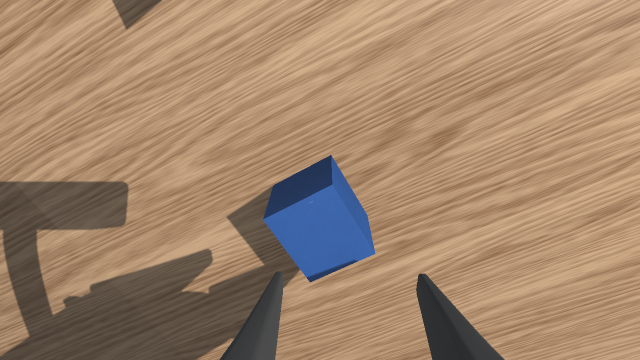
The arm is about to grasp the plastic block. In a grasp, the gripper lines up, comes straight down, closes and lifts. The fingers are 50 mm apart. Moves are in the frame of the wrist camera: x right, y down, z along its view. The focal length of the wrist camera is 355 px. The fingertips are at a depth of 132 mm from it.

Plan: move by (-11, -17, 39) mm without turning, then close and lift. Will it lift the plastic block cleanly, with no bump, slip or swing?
Yes
